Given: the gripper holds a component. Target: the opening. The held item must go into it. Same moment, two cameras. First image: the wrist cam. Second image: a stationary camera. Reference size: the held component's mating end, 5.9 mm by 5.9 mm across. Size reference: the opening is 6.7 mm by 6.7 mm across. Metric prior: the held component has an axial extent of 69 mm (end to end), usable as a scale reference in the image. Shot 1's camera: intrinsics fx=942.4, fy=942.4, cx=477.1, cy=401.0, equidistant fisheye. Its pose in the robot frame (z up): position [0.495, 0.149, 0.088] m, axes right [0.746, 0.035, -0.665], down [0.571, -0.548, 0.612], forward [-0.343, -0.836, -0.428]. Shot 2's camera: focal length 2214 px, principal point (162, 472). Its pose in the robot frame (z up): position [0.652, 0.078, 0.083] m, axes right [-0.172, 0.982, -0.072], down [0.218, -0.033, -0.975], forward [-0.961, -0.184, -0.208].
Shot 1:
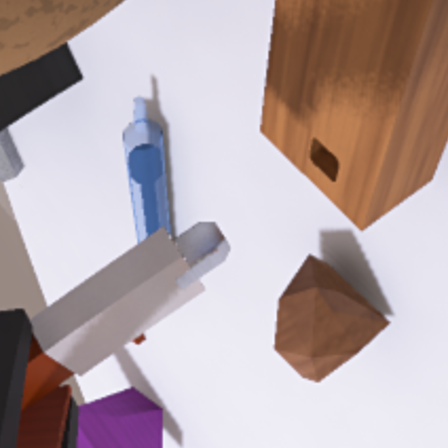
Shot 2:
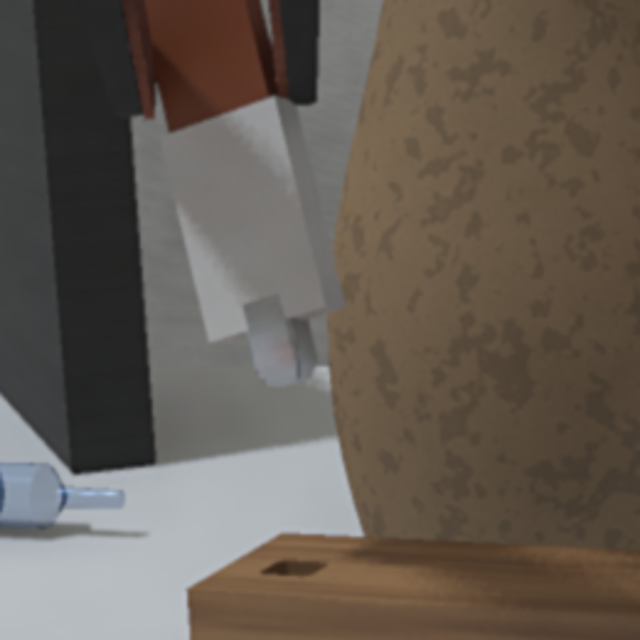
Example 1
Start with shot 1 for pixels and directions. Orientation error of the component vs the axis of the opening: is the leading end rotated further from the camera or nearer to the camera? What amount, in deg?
Nearer, 18°
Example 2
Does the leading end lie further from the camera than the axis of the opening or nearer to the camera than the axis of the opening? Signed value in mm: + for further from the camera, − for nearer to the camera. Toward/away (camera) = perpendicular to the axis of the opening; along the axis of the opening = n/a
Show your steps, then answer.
Shot 1: leading end at (223, 234), opening at (324, 160)
Shot 2: leading end at (291, 382), opening at (294, 568)
Let g be the gap along the axis, d the offset away from shot 1's camera, and s the offset downward in shot 1
s ≈ 0.6 mm
In shot 1 it looks 18.9 mm out along the axis: 0.89 g + 0.46 d = 18.9
In shot 2 it looks 0.9 mm across the axis (right is positive): -0.66 d - 0.75 s = 0.9
Solving: g = 22.3 mm, d = -2.0 mm
=> -2.0
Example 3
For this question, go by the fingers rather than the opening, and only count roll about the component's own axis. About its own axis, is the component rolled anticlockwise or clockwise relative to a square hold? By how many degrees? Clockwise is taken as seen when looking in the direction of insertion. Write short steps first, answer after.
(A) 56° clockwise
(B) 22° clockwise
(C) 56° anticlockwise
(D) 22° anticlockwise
Across its leading end, its midline runs from (216, 225) to (229, 244)
Square in the fingers, that would run from (218, 227) to (227, 241)
So it's rolled about 22° clockwise
=> B
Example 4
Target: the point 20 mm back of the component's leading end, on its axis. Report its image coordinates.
(113, 308)
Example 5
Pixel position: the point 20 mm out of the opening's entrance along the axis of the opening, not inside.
(228, 226)
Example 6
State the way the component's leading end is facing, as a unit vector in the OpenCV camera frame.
[0.81, -0.56, 0.15]
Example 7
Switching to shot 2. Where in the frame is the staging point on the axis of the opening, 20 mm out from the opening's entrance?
(284, 399)
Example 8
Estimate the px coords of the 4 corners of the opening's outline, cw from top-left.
(256, 574), (280, 559), (332, 562), (309, 577)
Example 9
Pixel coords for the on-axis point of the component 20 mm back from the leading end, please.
(250, 213)
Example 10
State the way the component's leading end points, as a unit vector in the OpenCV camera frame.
[0.23, 0.97, -0.07]
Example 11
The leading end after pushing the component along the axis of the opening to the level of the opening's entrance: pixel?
(302, 572)
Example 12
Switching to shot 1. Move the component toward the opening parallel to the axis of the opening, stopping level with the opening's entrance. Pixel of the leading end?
(330, 159)
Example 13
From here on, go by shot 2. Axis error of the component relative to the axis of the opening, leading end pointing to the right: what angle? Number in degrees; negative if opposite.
10
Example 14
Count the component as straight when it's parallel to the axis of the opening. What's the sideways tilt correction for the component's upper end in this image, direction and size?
Right, 10°
